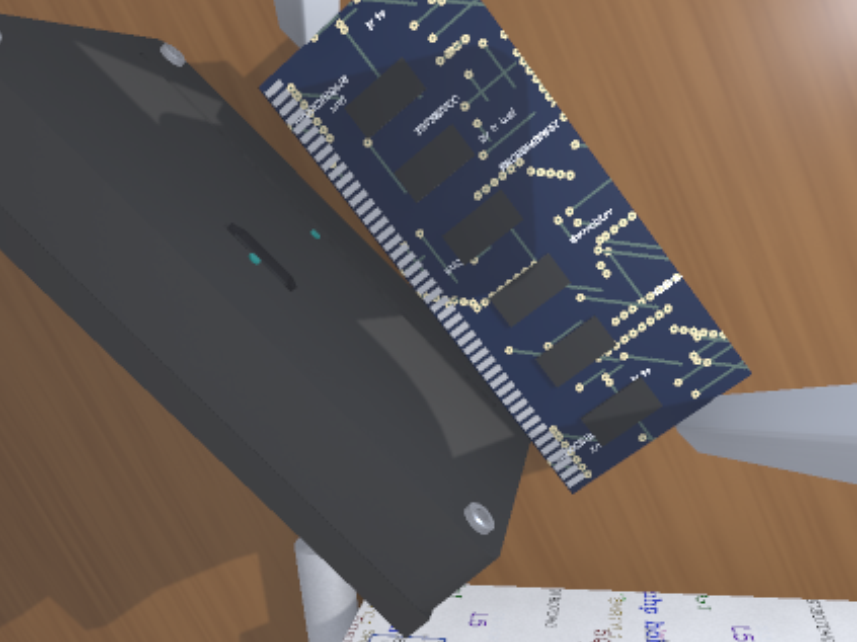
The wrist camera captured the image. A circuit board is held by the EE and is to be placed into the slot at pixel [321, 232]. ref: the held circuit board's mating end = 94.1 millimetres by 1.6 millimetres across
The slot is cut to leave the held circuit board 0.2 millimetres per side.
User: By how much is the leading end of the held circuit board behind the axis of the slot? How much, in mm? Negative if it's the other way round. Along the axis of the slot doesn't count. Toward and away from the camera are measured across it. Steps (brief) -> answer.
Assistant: Leading end at [420, 297], slot at [321, 232]
Gap along the axis ≈ 6.3 mm
Pushed straight in, it lands at [398, 320]
Its miss has a component of 11.9 px toward the viewer
Scale that way ≈ 1.71 px/mm
Offset = 11.9 / 1.71 = 7.0 mm
=> -7.0
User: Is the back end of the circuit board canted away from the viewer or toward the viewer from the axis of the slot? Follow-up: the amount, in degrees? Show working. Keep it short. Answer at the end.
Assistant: If it were straight, the circuit board would be seen about 73° from end-on
It's seen about 81° from end-on
Its back end leans 81 - 73 = 8° away from the viewer, so its leading end points toward the viewer
=> 8° away
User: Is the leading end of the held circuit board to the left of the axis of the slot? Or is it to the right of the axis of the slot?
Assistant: Right
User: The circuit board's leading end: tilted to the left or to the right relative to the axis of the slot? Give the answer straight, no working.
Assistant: Left
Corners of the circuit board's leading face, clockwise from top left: [266, 98], [268, 99], [564, 482], [564, 485]
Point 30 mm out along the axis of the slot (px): [427, 110]
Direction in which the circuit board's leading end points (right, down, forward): [-0.78, 0.58, 0.25]
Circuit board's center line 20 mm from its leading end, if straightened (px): [497, 218]
